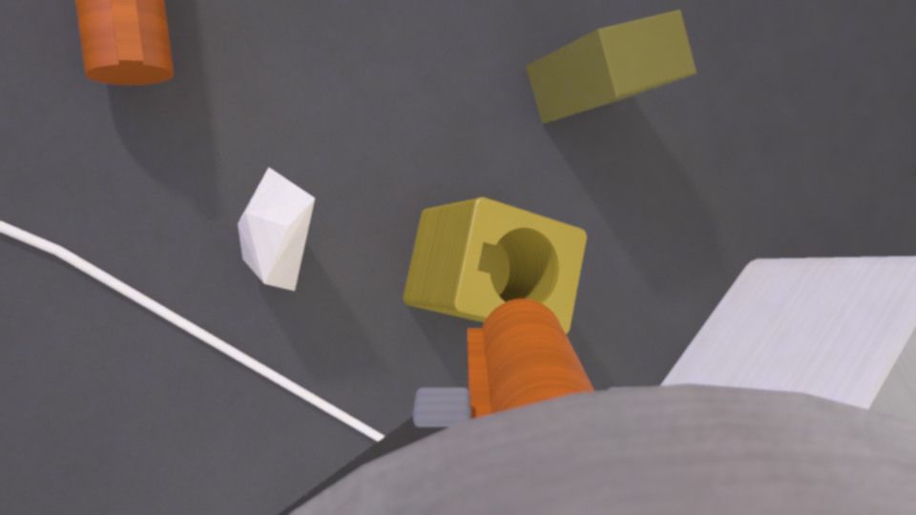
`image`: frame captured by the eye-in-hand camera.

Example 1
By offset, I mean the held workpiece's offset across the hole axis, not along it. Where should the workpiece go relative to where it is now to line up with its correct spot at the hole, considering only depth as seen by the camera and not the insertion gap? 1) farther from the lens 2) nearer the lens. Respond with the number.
1
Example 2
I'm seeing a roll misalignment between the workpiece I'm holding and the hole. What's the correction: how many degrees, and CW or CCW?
16° CW
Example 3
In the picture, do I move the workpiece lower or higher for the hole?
Move it higher in the picture.
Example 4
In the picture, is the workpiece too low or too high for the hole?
It's too low in the picture.
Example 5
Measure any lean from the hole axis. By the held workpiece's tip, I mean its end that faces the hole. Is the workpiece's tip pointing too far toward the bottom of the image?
No
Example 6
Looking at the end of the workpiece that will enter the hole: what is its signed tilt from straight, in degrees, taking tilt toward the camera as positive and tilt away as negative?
-26°
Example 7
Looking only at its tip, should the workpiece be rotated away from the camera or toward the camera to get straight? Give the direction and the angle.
Toward the camera, 26°
